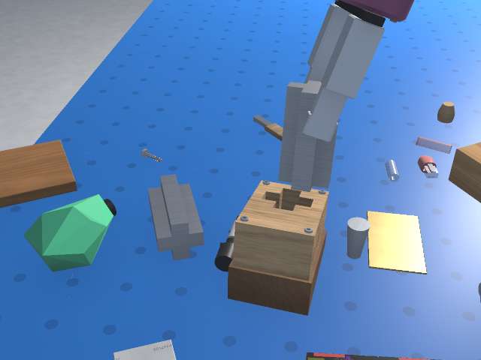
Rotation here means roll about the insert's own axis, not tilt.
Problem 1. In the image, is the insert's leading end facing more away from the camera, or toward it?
away
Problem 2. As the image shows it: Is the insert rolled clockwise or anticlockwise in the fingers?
clockwise
